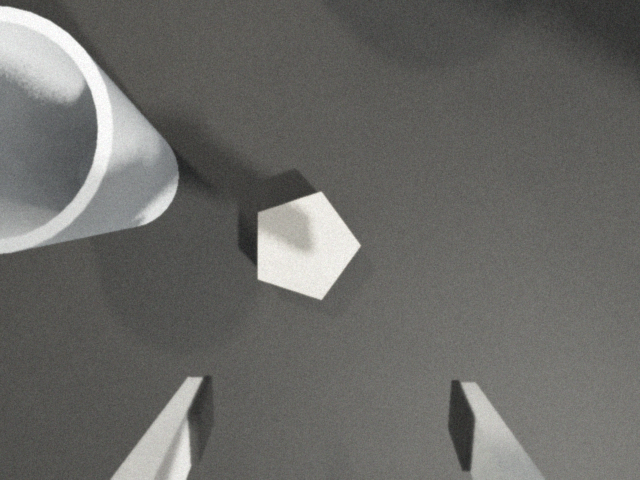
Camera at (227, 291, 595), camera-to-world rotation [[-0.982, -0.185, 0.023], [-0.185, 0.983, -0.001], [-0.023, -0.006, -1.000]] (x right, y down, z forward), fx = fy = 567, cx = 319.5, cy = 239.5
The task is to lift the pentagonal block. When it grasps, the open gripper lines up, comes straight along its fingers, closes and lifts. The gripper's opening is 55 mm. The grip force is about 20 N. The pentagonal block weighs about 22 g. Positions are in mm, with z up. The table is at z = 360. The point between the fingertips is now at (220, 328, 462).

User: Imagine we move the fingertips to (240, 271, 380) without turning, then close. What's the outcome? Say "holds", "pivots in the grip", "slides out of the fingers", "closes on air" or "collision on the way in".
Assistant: slides out of the fingers

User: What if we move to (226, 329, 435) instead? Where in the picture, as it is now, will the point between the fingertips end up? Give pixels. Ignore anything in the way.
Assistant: (310, 374)
